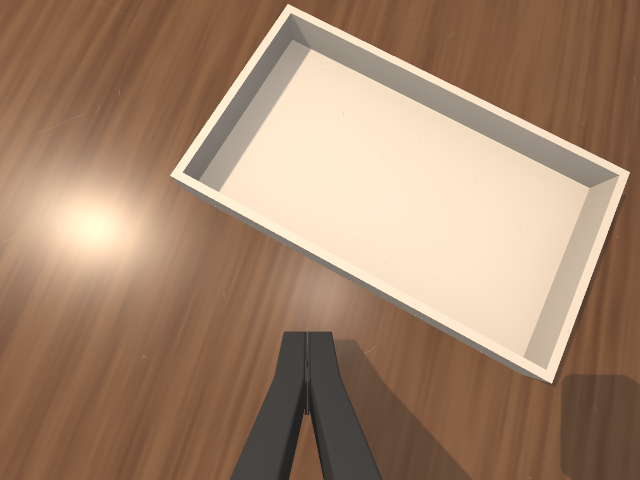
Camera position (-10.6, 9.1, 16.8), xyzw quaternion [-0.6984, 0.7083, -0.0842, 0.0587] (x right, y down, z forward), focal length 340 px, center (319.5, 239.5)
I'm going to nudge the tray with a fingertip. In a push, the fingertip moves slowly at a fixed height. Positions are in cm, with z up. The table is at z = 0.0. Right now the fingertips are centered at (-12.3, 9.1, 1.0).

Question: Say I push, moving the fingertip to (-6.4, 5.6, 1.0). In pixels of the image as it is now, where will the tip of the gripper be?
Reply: (380, 220)

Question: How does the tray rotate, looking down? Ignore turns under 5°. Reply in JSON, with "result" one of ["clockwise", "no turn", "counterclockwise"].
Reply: {"result": "no turn"}

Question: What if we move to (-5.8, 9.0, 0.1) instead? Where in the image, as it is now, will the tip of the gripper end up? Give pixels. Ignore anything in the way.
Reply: (309, 213)

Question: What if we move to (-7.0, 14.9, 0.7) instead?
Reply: (185, 235)

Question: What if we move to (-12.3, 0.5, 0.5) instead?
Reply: (493, 343)

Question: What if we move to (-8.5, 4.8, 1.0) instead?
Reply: (399, 263)
